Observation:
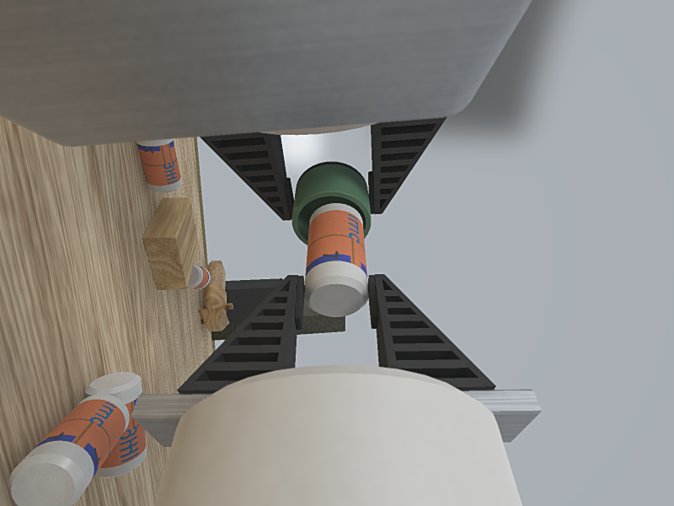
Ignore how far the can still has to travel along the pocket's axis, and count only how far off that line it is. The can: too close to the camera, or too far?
Too close
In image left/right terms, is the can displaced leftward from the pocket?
No
